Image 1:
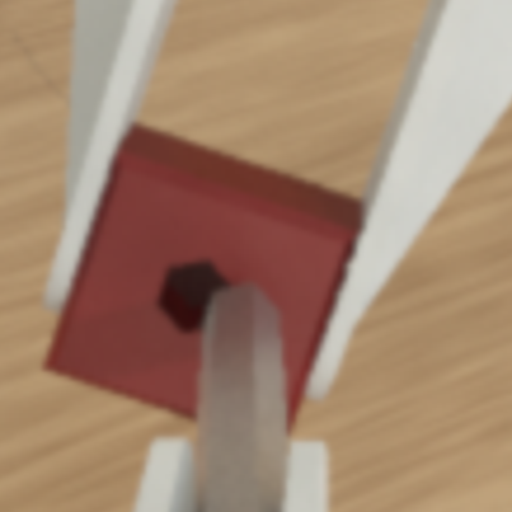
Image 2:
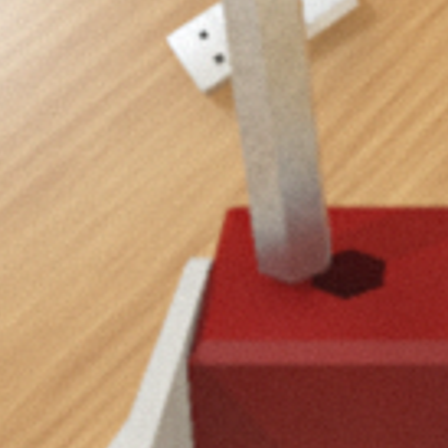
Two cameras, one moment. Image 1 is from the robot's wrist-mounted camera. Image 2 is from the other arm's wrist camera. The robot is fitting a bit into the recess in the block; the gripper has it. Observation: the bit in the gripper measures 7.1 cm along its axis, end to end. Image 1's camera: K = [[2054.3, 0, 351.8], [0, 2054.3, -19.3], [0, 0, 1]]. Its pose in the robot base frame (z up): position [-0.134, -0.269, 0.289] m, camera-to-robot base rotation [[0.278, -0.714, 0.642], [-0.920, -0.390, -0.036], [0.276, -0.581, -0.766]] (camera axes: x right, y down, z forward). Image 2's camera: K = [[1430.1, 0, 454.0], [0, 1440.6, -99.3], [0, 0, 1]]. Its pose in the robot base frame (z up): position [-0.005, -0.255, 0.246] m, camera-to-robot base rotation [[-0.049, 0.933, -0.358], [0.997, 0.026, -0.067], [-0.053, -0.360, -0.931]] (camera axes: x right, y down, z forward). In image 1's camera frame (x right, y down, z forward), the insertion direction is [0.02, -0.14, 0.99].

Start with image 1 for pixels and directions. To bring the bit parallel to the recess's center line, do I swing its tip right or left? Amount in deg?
right, 3.5°
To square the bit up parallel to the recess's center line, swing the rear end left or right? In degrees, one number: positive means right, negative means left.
-3.5
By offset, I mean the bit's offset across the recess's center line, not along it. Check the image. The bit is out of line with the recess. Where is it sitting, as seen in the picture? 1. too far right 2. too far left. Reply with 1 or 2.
1
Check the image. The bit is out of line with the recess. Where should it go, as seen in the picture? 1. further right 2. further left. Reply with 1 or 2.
2
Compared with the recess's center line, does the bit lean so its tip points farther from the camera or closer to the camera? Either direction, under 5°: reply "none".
none
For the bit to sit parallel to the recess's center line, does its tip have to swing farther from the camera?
no
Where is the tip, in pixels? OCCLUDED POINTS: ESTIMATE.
(241, 317)
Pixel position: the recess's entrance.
(195, 296)
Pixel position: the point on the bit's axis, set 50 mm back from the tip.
(241, 476)
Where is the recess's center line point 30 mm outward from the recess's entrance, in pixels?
(164, 390)
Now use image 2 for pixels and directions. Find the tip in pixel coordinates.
(296, 261)
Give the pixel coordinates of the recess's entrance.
(348, 273)
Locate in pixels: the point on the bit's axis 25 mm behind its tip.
(268, 48)
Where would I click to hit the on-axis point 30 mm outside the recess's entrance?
(339, 6)
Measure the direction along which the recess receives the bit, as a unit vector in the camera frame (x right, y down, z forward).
[0.00, 0.93, 0.36]
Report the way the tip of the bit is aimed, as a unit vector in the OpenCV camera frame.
[0.06, 0.91, 0.42]
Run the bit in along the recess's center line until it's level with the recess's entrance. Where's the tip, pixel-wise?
(296, 272)
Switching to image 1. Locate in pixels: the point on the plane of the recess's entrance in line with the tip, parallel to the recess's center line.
(242, 313)
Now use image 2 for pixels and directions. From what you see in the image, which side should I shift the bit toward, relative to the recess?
The right
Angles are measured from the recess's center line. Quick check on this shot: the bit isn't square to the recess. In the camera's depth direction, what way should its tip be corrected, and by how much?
Toward the camera, 3.0°
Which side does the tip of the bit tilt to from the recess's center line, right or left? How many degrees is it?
right, 3.6°
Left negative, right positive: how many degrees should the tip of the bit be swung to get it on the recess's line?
-3.6°
